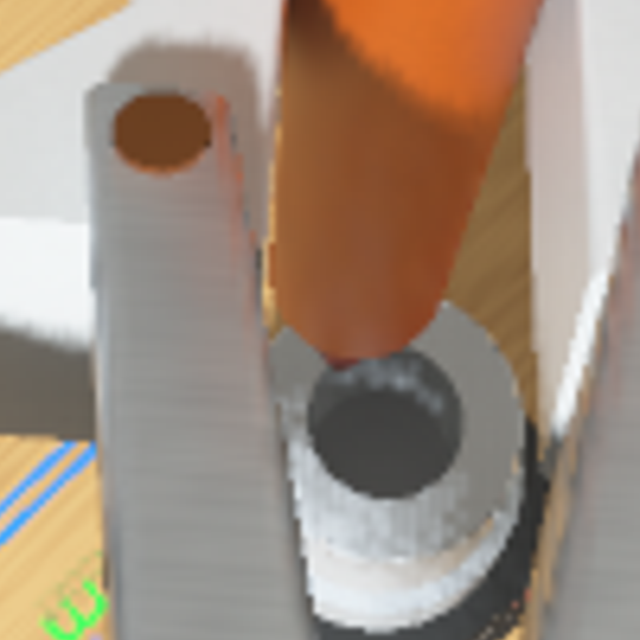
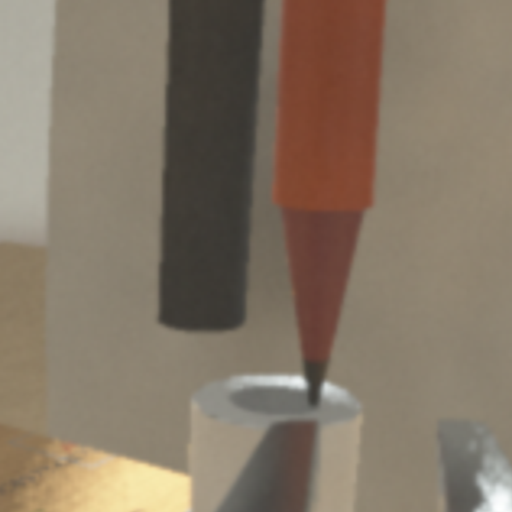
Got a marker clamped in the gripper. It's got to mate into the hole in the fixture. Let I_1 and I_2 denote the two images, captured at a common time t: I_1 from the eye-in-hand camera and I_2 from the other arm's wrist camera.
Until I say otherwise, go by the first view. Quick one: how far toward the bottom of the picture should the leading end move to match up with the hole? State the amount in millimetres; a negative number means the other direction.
+5.2
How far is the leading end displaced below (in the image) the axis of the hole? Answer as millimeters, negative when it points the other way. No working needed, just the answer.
-5.2
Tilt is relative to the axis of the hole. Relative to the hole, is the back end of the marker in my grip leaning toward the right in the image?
Yes
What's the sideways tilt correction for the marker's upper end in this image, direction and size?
Left, 2°
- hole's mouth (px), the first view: [385, 420]
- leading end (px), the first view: [338, 366]
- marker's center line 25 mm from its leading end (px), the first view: [352, 295]
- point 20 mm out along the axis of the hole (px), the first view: [393, 373]
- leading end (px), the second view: [313, 405]
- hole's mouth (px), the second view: [277, 399]
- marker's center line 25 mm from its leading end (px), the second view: [320, 247]
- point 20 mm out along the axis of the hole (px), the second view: [284, 276]
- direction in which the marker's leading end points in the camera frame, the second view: [-0.06, 0.91, 0.40]
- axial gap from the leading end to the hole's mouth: 0.6 mm
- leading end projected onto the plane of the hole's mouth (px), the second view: [313, 409]
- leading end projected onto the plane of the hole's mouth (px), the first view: [338, 367]
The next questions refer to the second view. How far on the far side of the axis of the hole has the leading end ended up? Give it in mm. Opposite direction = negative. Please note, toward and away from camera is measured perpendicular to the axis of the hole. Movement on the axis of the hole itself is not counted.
-3.6
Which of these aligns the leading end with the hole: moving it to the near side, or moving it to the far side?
far side
